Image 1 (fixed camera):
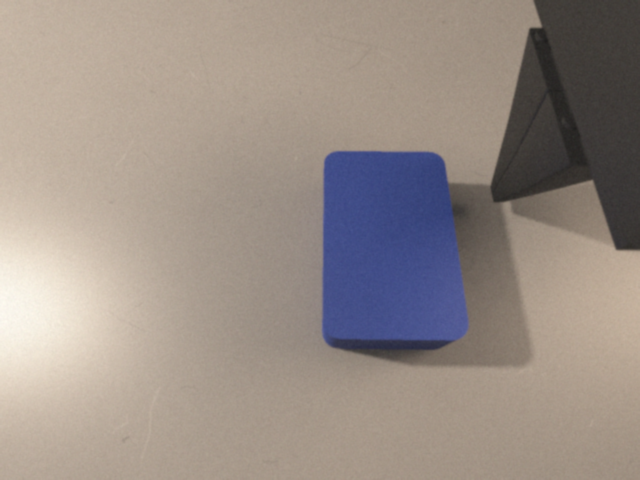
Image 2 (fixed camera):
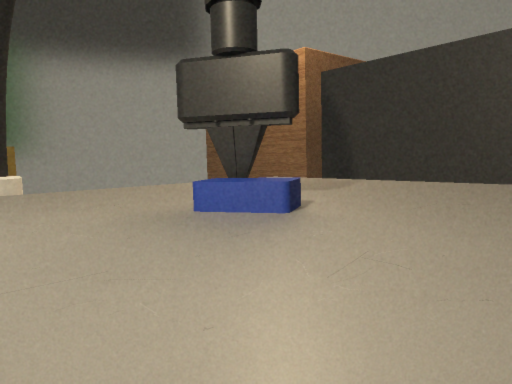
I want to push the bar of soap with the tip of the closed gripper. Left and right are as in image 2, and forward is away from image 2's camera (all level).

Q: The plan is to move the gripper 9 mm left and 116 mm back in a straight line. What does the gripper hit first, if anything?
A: The bar of soap
